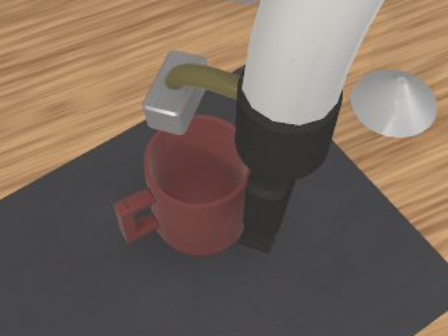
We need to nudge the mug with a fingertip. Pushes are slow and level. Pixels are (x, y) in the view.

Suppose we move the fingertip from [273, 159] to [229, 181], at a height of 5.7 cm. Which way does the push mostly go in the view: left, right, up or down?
left

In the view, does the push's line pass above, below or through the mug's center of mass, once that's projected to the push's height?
Below it

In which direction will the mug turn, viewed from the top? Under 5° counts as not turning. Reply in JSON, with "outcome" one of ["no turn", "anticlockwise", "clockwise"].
{"outcome": "clockwise"}
